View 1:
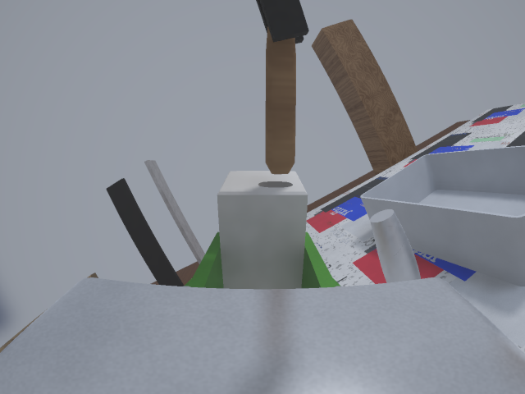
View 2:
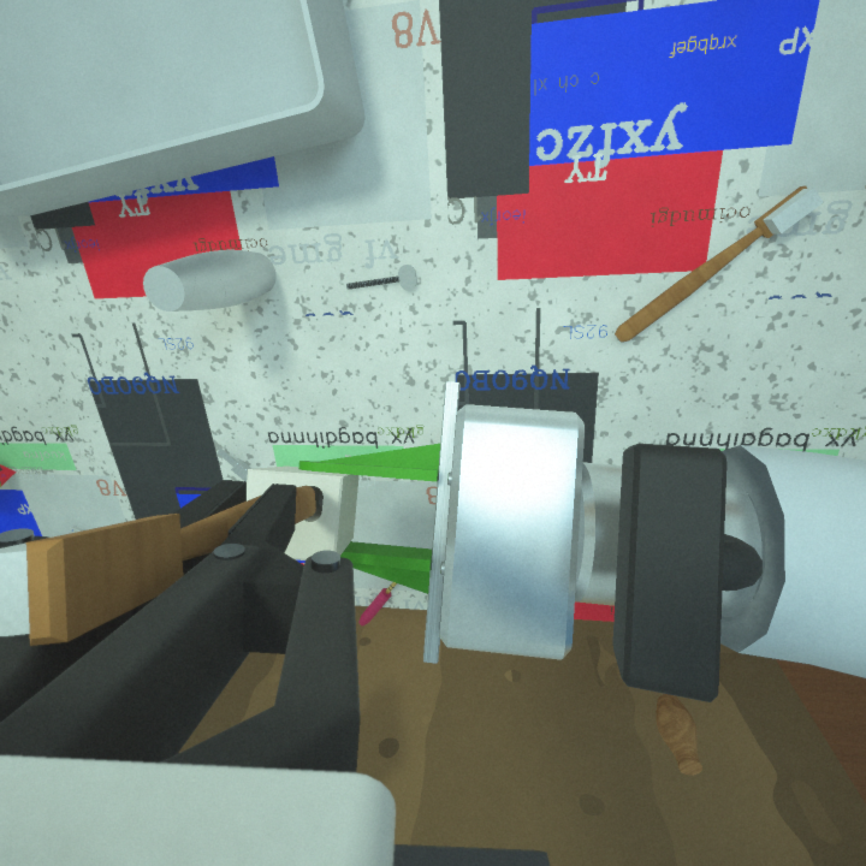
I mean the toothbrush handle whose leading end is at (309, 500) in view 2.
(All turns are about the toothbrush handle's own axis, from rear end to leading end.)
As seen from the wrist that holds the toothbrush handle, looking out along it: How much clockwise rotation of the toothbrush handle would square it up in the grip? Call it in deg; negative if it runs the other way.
+10
